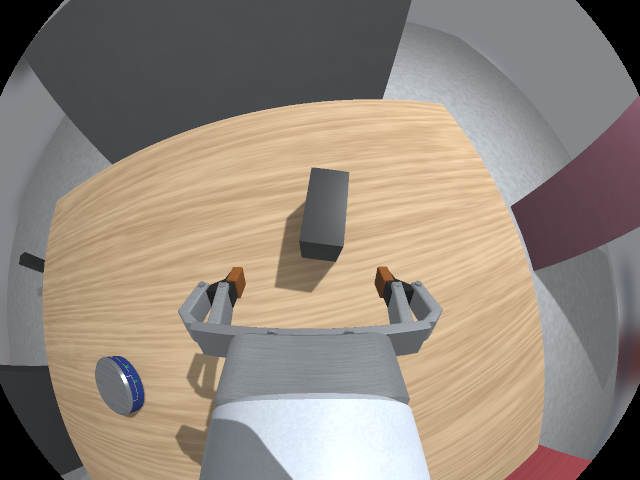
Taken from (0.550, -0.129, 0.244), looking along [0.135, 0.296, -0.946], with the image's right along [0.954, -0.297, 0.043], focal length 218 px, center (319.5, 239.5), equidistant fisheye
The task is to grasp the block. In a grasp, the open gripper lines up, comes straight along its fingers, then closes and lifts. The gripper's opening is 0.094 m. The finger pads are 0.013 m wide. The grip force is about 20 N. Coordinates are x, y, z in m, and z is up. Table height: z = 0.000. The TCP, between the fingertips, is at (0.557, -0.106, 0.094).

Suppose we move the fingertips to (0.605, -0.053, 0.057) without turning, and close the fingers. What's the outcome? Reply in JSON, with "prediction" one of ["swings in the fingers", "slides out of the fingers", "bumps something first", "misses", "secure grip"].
{"prediction": "secure grip"}

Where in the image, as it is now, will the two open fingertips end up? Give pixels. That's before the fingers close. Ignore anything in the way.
(293, 214) and (389, 216)

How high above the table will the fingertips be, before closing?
0.057 m

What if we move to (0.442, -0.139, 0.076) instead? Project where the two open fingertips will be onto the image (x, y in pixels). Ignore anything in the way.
(149, 341) and (241, 359)

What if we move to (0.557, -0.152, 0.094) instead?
(260, 338) and (395, 334)

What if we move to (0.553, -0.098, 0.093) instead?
(238, 266) and (367, 266)

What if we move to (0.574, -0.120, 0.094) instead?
(271, 288) and (402, 286)

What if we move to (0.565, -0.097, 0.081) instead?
(256, 265) and (376, 264)

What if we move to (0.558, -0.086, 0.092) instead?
(242, 250) and (367, 250)

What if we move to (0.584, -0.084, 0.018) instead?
(284, 261) and (371, 261)

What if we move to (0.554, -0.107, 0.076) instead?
(247, 282) and (366, 282)
